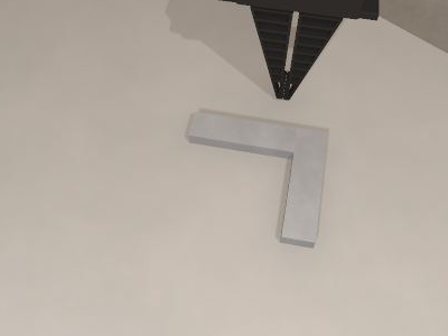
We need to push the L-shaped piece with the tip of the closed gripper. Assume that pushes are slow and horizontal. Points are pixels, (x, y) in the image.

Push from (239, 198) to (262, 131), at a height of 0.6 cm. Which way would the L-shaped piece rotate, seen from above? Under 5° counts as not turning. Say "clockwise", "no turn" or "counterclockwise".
clockwise
